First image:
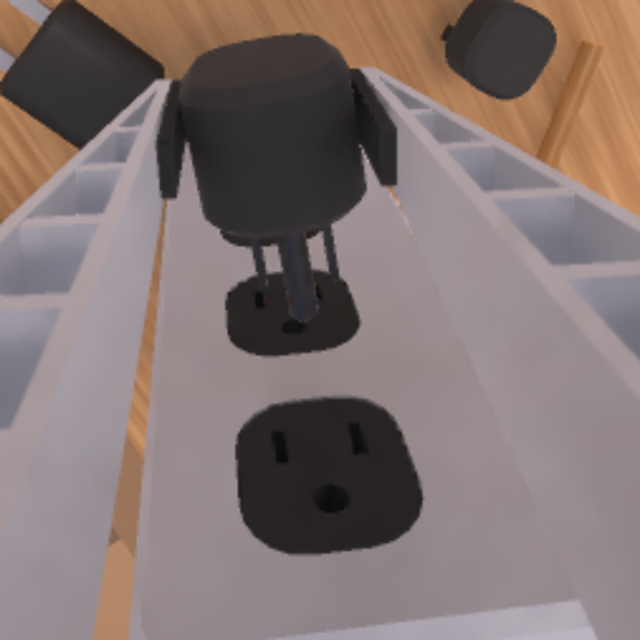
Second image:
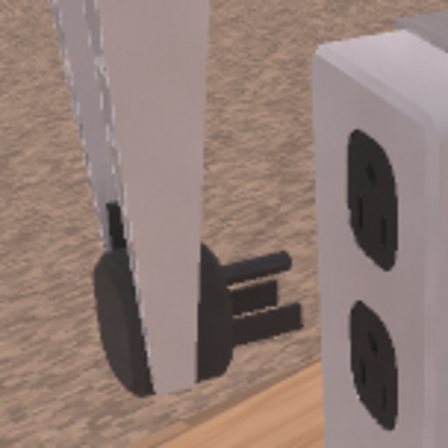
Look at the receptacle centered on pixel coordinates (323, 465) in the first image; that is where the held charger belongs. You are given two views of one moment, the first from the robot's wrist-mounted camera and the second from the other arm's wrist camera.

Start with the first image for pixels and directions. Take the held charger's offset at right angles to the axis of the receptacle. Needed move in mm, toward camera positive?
16.0 mm
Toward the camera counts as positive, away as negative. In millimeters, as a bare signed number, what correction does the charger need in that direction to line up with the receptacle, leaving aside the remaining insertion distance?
16.0
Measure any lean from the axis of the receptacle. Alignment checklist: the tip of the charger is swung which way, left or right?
right
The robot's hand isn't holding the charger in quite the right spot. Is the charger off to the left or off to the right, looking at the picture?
It's off to the left.
